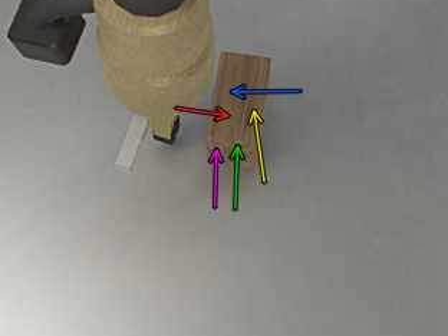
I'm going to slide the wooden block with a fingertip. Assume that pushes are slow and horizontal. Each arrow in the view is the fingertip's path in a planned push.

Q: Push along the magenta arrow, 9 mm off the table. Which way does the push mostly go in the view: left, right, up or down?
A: up

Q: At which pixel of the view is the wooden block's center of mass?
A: (238, 110)

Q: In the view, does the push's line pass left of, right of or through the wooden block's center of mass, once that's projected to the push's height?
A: Left of it

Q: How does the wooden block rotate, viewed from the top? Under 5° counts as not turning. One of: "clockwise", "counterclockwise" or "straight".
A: clockwise
